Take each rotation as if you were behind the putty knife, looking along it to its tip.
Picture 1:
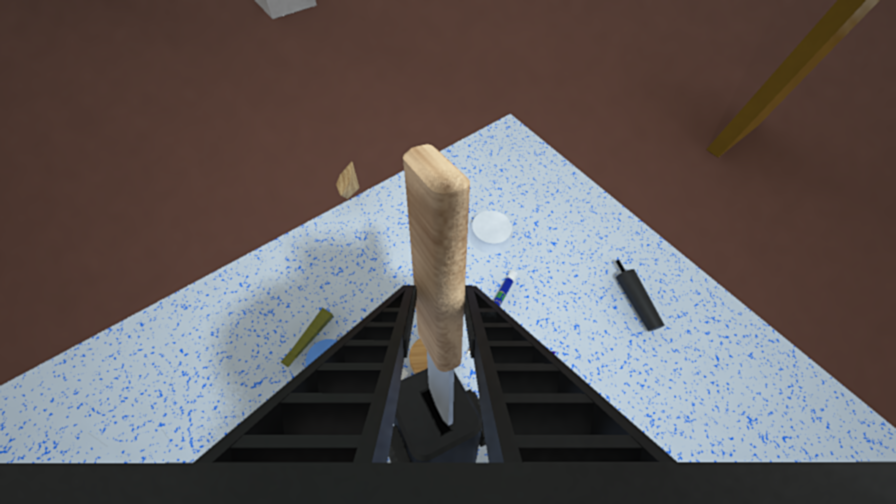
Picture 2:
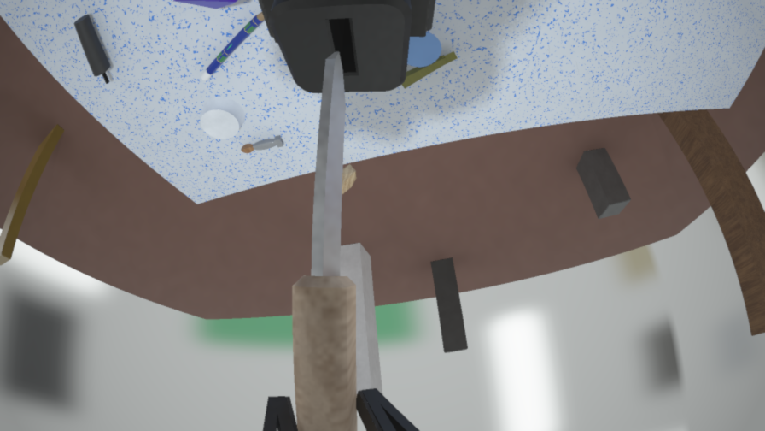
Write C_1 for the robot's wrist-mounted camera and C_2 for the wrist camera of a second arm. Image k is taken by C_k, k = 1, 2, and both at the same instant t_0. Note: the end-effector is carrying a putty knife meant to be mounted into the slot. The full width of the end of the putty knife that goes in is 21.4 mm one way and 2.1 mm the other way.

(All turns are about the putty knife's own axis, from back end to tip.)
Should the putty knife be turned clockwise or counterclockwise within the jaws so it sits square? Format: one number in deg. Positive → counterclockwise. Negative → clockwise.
-27
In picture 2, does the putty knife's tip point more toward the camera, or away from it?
Away
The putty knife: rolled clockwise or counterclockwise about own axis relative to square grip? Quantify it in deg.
Counterclockwise, 27°
